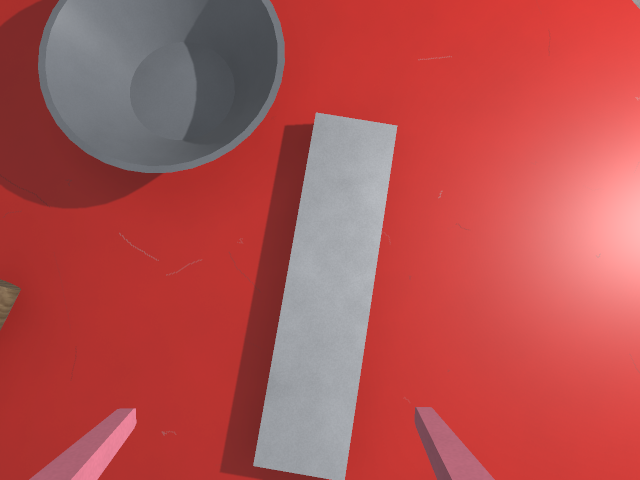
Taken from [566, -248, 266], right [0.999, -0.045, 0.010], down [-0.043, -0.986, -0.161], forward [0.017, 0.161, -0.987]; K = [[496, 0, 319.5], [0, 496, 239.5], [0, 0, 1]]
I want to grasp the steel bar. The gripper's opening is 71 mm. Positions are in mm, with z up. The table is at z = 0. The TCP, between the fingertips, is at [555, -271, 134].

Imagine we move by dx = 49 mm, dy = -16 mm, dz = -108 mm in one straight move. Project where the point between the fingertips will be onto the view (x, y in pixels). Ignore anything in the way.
[399, 402]

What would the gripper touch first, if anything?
Nothing
